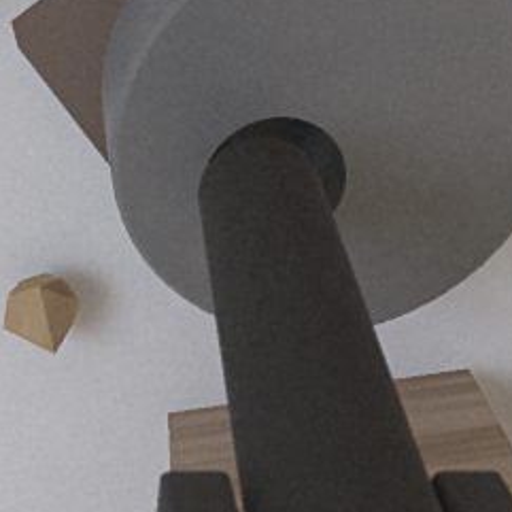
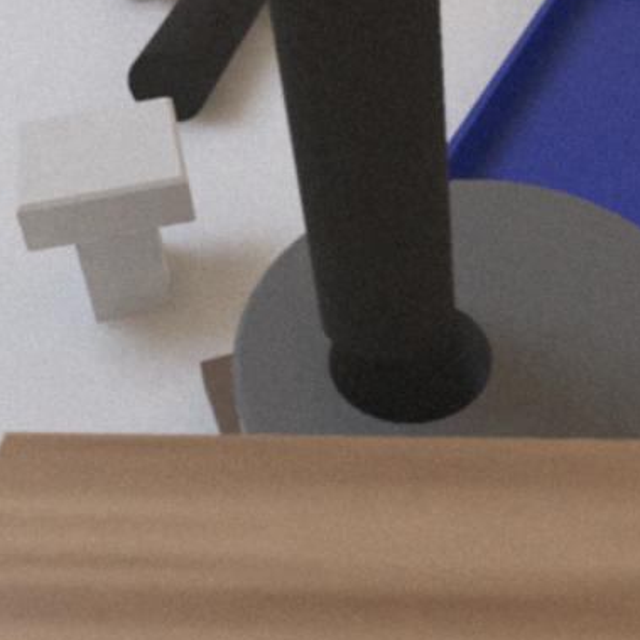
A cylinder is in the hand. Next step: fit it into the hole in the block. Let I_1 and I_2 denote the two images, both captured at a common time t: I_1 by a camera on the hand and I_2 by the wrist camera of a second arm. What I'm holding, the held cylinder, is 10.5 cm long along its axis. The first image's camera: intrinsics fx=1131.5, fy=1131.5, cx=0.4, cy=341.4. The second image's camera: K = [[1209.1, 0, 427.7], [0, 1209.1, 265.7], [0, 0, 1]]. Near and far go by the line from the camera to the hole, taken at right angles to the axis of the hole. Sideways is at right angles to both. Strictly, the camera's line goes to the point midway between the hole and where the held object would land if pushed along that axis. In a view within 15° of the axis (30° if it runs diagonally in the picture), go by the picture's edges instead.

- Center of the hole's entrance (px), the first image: [273, 184]
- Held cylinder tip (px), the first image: [258, 192]
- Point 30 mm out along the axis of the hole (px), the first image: [307, 265]
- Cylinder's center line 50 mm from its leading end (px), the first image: [298, 354]
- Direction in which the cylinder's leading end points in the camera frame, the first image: [0.08, -0.54, 0.84]
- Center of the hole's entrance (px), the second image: [410, 357]
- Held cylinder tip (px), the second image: [387, 309]
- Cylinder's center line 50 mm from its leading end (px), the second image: [357, 27]
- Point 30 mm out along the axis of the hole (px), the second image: [409, 214]
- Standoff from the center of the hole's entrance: 8 mm
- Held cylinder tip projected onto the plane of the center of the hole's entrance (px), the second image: [388, 342]
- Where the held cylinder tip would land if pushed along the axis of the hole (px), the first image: [251, 174]
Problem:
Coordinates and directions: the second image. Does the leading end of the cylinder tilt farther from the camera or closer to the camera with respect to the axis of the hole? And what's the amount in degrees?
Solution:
0°
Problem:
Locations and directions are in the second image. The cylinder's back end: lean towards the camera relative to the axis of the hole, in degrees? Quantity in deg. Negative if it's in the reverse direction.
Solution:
0
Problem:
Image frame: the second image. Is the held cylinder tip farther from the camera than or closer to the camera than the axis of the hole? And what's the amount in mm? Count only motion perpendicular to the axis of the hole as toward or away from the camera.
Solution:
Farther, 3 mm
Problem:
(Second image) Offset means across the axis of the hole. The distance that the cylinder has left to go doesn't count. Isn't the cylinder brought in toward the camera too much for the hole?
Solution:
No
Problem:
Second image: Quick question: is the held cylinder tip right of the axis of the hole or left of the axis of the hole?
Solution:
Left
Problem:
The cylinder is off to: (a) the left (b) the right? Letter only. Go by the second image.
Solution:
a
